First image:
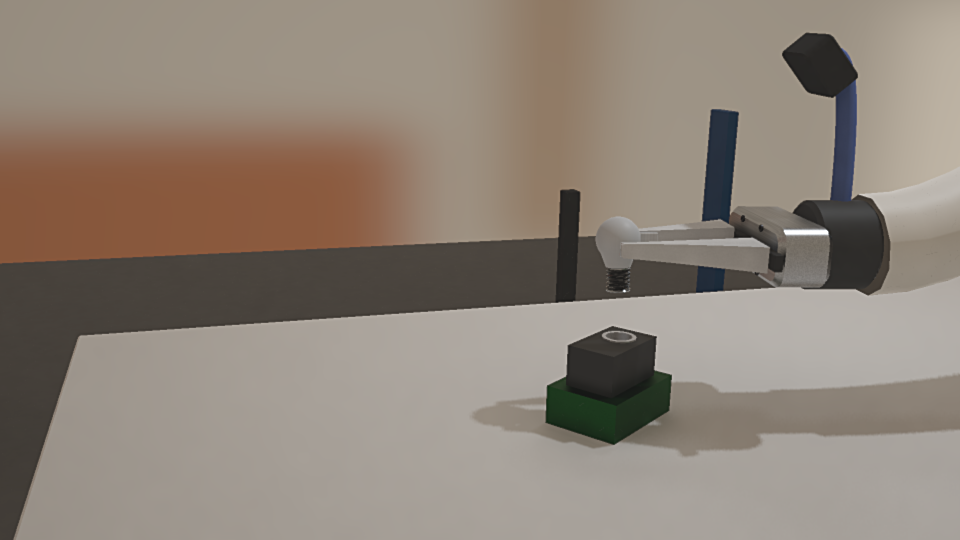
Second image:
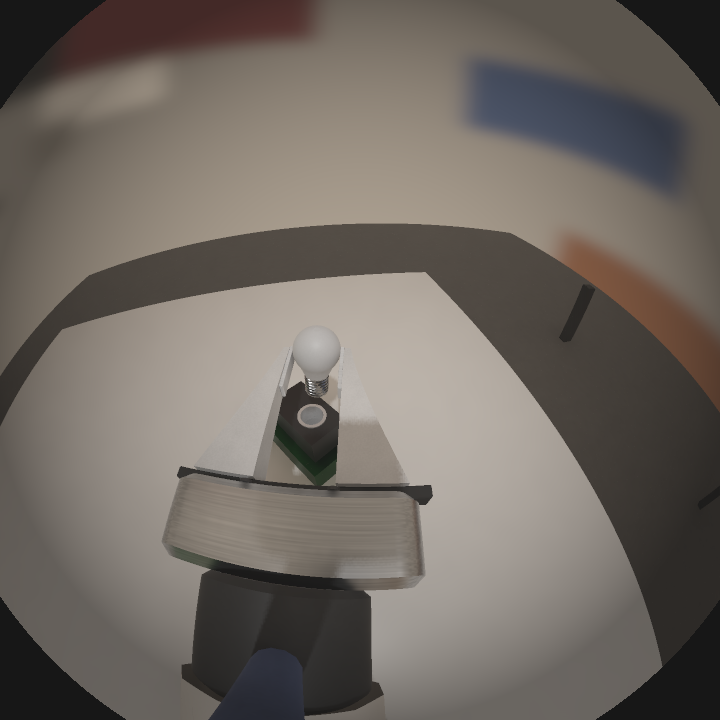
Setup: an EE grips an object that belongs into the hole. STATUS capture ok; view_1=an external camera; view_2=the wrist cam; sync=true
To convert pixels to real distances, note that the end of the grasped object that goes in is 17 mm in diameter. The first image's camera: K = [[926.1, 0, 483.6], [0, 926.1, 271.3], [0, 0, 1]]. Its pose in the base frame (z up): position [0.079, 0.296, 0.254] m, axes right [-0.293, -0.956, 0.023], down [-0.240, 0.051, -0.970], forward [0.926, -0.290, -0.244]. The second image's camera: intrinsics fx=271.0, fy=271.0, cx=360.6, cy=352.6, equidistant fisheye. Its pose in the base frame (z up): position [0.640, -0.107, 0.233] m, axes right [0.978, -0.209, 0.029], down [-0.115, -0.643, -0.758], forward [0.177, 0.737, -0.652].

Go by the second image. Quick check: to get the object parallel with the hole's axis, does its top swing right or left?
Left

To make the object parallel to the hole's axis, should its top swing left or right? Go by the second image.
Left
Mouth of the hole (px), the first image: (619, 336)
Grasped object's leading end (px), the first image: (618, 290)
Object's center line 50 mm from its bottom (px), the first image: (618, 218)
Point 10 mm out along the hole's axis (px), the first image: (619, 322)
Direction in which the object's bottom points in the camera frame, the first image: [0.03, 0.98, 0.17]
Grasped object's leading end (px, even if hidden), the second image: (316, 389)
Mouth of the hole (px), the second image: (311, 415)
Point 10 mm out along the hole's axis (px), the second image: (310, 407)
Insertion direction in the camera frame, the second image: [-0.03, 0.76, 0.65]
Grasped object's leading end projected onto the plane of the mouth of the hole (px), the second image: (320, 414)
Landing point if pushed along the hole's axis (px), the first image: (615, 333)

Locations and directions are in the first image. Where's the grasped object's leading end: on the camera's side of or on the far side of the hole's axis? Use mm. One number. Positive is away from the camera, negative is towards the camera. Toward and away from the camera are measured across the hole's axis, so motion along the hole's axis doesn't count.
+6

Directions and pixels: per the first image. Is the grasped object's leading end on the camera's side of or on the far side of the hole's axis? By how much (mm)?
Far side, 6 mm
